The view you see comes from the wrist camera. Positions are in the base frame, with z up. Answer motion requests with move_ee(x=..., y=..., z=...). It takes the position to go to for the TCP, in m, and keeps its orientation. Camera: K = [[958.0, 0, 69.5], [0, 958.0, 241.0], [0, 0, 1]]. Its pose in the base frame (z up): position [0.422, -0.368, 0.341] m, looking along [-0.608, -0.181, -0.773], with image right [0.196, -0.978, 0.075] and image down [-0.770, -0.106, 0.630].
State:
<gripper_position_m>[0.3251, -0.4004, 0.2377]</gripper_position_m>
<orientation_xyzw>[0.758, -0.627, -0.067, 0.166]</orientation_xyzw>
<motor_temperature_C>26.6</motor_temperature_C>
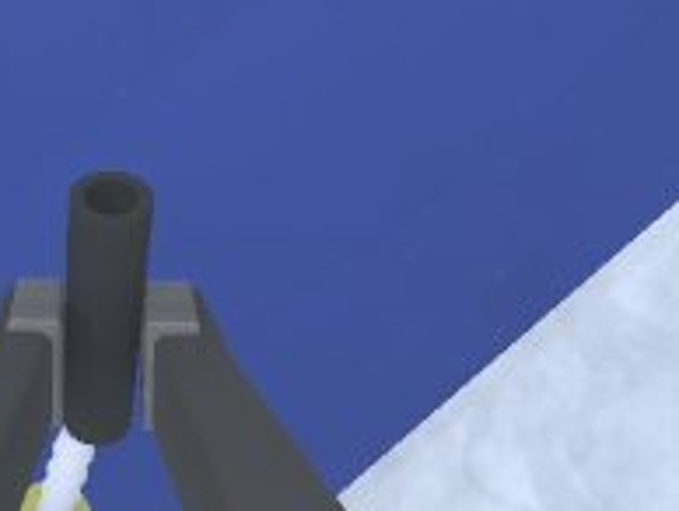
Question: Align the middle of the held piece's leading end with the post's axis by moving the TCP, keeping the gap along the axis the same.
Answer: move_ee(x=0.3251, y=-0.3981, z=0.2377)
